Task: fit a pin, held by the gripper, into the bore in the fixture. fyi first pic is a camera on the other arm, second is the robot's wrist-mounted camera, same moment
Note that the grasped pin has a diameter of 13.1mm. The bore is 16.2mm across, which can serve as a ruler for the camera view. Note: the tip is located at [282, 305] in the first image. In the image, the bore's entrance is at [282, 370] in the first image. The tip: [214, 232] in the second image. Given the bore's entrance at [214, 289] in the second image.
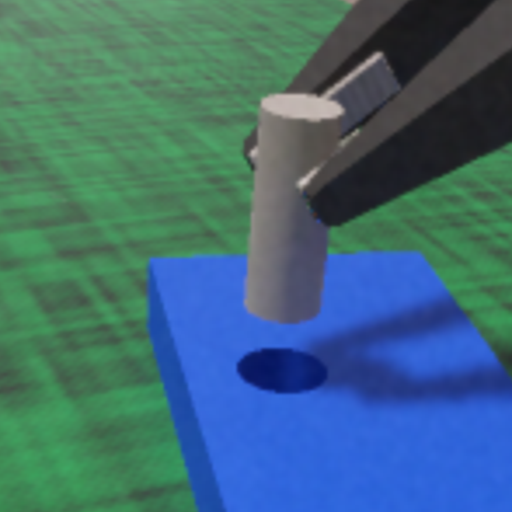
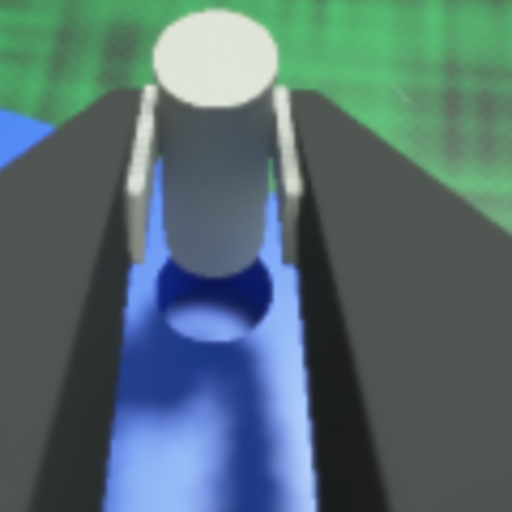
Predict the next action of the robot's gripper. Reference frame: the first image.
It's lined up and straight, so slide it straight in.
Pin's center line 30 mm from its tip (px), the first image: [298, 140]
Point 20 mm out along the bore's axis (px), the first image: [291, 267]
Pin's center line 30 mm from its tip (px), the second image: [215, 91]
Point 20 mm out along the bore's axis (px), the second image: [215, 211]
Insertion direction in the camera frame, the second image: [0.00, 0.67, 0.74]
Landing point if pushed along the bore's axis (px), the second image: [213, 281]
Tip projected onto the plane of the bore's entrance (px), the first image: [276, 371]
